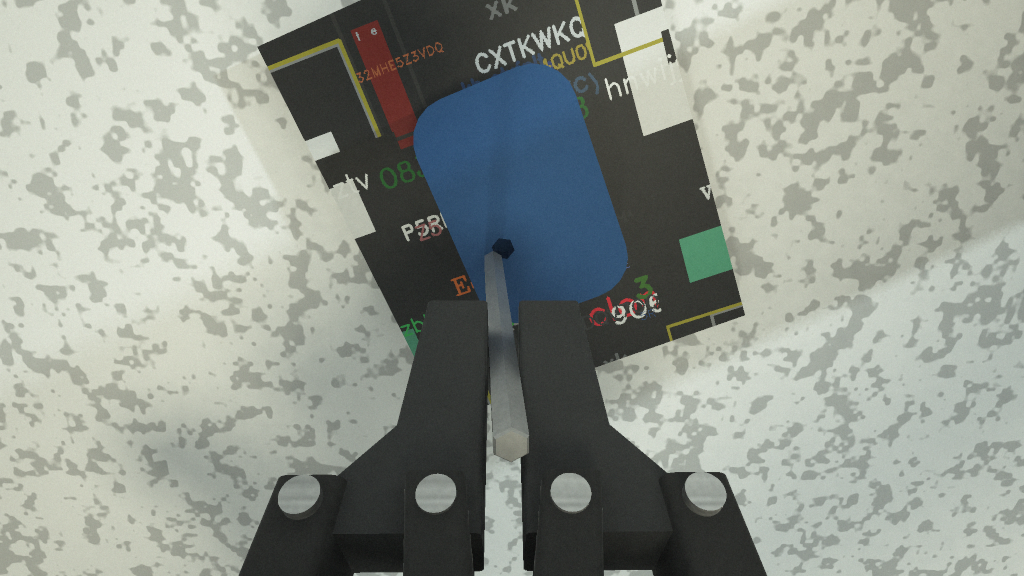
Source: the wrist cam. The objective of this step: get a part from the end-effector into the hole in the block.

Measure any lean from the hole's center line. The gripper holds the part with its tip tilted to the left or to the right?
The tip is tilted to the left.

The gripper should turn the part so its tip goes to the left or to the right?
So the tip goes to the right.

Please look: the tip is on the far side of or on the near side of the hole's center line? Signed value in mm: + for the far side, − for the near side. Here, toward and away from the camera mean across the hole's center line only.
2.9

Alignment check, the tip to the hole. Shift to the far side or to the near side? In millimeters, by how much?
2.9 mm to the near side

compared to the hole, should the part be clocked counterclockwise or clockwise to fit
counterclockwise

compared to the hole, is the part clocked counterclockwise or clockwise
clockwise

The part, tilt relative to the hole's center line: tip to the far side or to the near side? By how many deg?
1° to the far side

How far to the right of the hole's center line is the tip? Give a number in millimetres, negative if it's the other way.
-2.4

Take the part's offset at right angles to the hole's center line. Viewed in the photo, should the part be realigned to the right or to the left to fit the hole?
Right

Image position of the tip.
[492, 260]

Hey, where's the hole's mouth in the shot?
[503, 248]

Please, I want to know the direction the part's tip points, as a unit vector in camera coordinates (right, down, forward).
[-0.06, -0.33, 0.94]

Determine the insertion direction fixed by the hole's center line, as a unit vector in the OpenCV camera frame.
[-0.01, -0.34, 0.94]

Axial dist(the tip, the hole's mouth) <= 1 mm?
yes

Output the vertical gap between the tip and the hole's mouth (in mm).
0.2

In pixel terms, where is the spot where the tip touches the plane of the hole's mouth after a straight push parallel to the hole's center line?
[492, 259]

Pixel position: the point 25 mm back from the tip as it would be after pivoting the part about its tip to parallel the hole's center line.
[490, 296]
